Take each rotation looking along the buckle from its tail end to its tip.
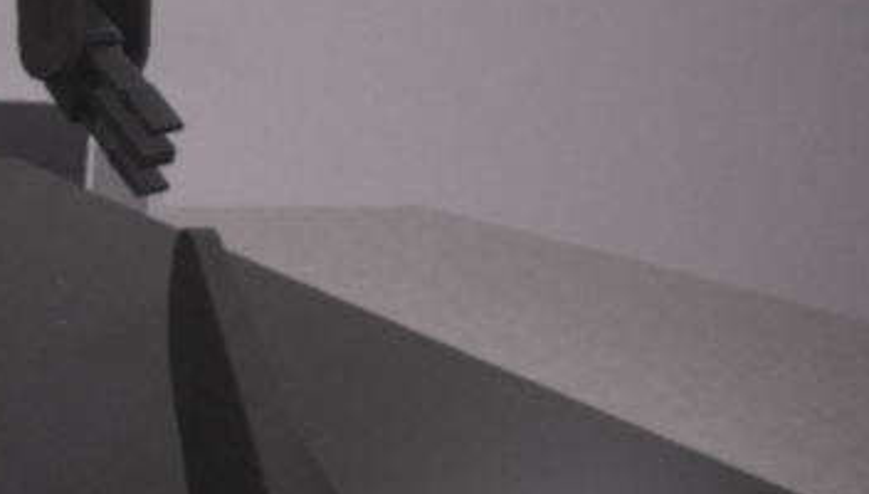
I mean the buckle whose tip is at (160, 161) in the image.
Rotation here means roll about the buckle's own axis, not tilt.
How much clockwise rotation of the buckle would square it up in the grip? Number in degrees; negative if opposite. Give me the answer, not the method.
-20.2
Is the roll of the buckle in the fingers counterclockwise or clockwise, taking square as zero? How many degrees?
clockwise, 20.2°
